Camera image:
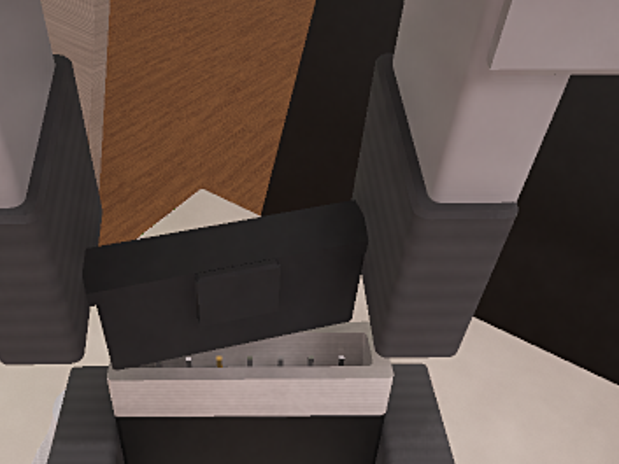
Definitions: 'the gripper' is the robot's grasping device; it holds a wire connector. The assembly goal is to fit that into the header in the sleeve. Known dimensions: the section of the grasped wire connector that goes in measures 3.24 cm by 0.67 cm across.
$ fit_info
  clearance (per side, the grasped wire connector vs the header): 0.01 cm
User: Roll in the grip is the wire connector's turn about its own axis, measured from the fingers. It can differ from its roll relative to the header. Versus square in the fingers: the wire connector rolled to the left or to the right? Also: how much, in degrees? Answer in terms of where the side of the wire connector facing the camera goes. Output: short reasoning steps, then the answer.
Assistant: Across its leading end, its midline runs from (109, 352) to (344, 304)
Square in the fingers, that would run from (108, 330) to (351, 325)
So it's rolled about 14° to the right
Final answer: right, 14 degrees
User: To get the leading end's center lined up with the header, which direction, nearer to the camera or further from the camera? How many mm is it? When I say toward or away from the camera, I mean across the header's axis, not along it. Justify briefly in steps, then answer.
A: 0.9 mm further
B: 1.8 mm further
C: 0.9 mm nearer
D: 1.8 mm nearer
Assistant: Leading end at (230, 328), header at (249, 349)
Gap along the axis ≈ 3.1 mm
Pushed straight in, it lands at (230, 345)
Its miss has a component of 4.1 px further from the camera
Scale that way ≈ 4.79 px/mm
Offset = 4.1 / 4.79 = 0.9 mm
Final answer: C
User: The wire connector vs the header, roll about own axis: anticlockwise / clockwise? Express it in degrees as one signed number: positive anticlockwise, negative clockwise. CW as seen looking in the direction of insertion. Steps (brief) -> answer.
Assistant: Across its leading end, its midline runs from (109, 352) to (344, 304)
Matched to the header, that would run from (108, 328) to (351, 327)
So it's rolled about 15° anticlockwise
Final answer: 15
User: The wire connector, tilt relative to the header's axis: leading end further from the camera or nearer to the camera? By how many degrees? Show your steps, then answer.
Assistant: If it were straight, the wire connector would be seen about 51° from end-on
It's seen about 41° from end-on
Its tail end leans 51 - 41 = 10° nearer to the camera, so its leading end points further from the camera
Final answer: further, 10 degrees
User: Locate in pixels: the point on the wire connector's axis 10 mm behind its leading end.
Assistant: (229, 273)
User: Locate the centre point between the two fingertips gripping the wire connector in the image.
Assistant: (228, 277)
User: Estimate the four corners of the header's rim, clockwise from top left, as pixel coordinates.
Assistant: (132, 334), (366, 332), (373, 366), (126, 368)
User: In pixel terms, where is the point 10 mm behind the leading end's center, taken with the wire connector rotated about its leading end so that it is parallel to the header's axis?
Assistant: (228, 264)
